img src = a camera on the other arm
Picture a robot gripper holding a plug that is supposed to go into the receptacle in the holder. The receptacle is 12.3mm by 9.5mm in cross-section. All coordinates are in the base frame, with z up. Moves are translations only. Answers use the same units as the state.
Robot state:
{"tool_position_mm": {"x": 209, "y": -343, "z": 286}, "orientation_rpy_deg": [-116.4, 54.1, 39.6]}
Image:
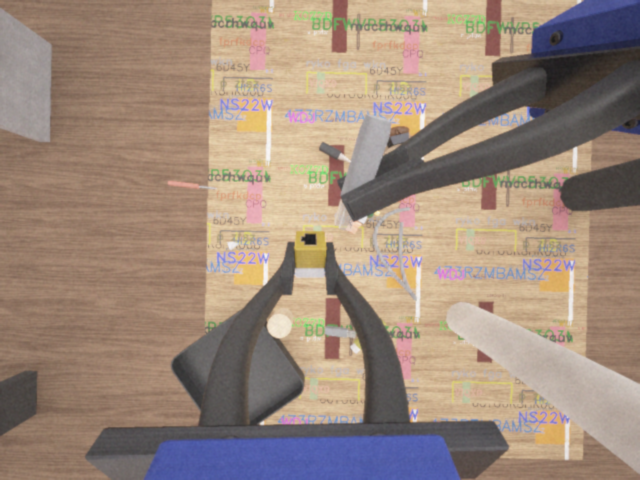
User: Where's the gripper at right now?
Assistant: {"x": 209, "y": -343, "z": 286}
